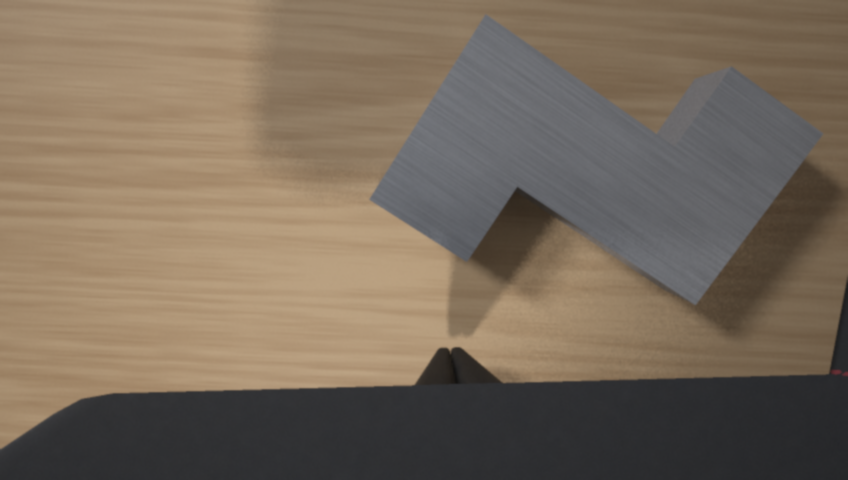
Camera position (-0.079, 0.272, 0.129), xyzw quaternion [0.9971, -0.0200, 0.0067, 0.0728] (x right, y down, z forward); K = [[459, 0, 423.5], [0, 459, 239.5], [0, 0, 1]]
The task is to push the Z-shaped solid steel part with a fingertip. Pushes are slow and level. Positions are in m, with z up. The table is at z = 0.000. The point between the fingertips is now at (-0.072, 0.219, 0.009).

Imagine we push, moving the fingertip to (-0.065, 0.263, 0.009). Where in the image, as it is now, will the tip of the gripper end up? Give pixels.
(469, 204)

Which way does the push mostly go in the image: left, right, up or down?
up

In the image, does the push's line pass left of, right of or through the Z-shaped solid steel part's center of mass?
Left of it

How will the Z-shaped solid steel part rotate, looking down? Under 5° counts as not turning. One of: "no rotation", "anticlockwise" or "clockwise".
clockwise

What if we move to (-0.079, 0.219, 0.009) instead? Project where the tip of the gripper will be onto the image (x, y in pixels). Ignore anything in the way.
(421, 365)

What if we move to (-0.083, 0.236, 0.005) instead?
(406, 302)
